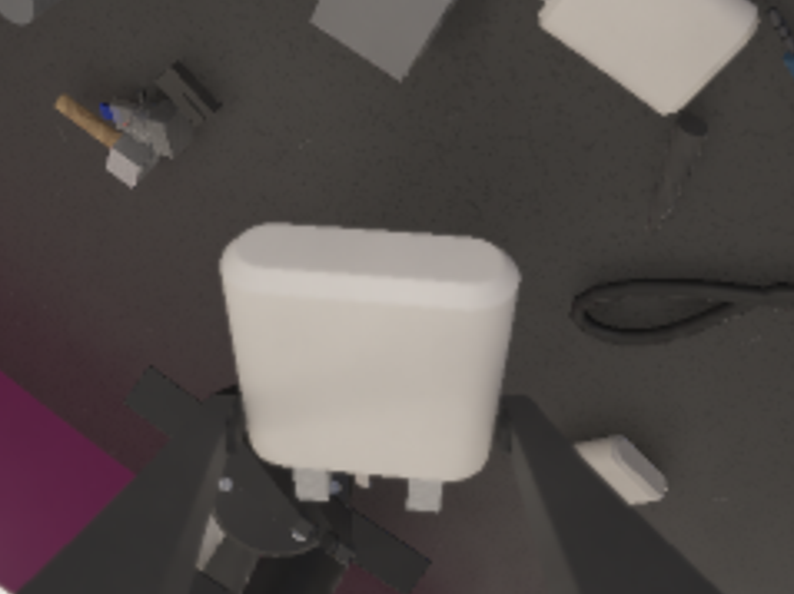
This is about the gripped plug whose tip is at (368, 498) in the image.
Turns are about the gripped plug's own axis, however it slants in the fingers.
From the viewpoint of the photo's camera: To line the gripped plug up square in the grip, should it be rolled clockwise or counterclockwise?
counterclockwise
